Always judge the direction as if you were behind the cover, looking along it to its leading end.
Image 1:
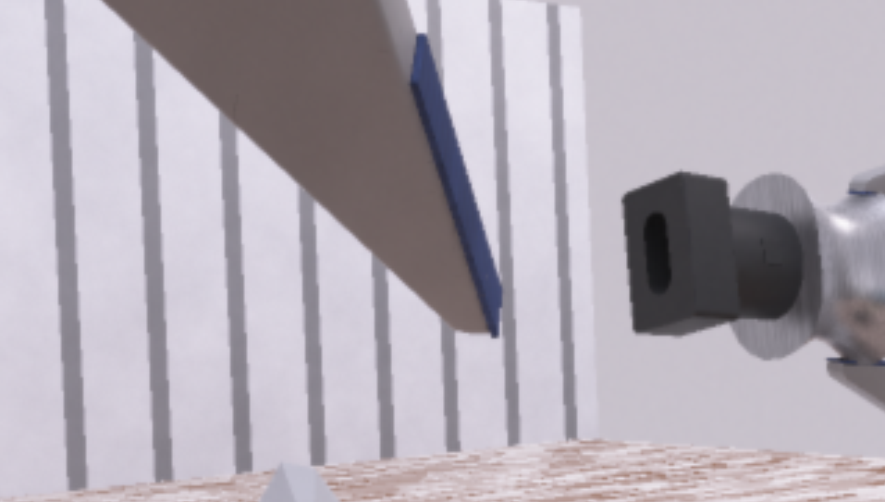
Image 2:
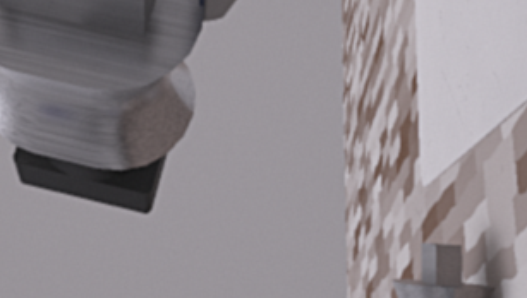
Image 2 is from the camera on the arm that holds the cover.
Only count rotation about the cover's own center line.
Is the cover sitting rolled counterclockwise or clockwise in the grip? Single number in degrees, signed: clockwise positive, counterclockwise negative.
17.7
